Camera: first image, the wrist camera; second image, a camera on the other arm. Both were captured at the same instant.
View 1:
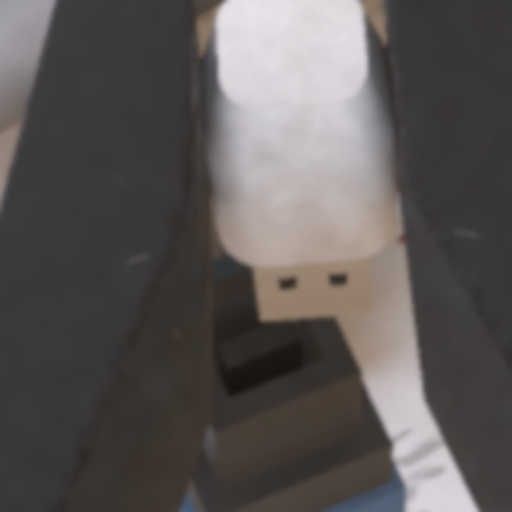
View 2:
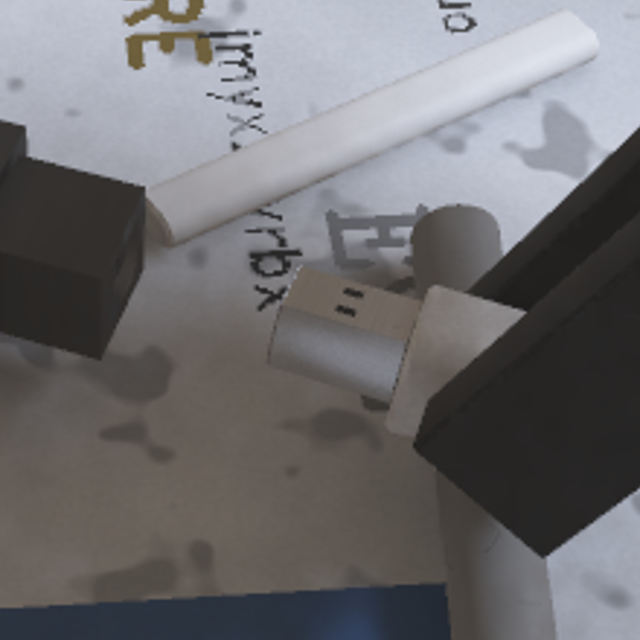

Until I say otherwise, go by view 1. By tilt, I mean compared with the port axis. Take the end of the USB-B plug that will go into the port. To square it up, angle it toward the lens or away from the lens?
Away from the lens
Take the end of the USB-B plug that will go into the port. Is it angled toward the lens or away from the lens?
Toward the lens
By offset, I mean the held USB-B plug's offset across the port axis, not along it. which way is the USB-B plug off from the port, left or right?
right
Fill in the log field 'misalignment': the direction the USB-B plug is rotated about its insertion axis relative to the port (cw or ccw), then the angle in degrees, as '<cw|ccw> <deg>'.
cw 19.9
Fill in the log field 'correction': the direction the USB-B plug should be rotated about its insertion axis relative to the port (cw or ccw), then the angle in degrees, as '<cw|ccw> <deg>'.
ccw 19.9
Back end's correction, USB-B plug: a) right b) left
a
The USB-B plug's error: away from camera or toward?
Toward the camera.
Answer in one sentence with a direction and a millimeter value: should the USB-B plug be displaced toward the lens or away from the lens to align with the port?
It should be displaced 2 mm away from the lens.
